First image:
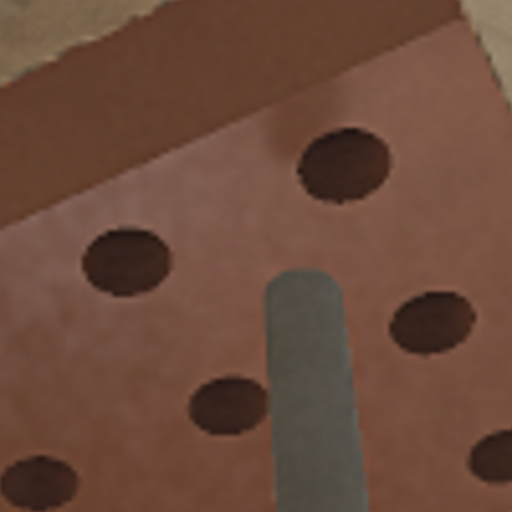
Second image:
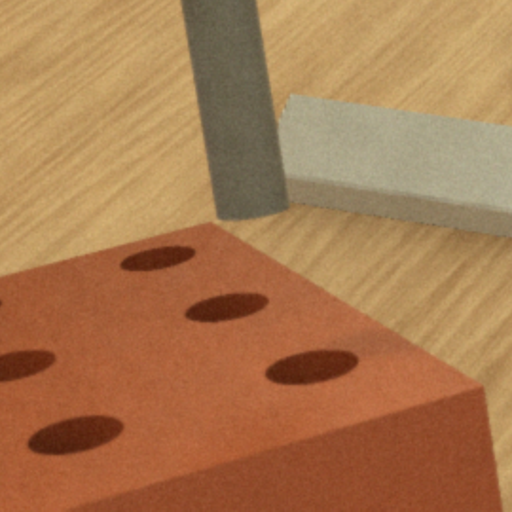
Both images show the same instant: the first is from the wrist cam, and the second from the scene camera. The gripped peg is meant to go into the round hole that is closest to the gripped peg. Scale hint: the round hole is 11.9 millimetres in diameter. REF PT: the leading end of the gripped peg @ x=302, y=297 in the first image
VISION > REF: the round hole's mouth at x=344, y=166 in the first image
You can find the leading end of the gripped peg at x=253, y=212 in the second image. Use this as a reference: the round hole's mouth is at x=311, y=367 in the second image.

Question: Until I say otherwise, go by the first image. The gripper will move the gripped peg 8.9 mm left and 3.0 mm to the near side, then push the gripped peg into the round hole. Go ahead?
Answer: No. That move goes the wrong way. Tilt the gripped peg's back end 5° right, pivoting on its tip. Move the gripped peg 8.9 mm right and 3.0 mm to the near side. Then guide it straight in.
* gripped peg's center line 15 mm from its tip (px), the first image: x=311, y=388
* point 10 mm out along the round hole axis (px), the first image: x=358, y=215
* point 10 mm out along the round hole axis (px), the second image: x=298, y=291
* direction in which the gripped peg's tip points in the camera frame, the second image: [0.17, 0.98, 0.10]
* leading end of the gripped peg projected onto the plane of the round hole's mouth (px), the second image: x=277, y=349
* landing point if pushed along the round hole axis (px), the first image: x=280, y=201
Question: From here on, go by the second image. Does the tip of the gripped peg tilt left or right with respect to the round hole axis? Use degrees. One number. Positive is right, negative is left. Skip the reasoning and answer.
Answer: 0
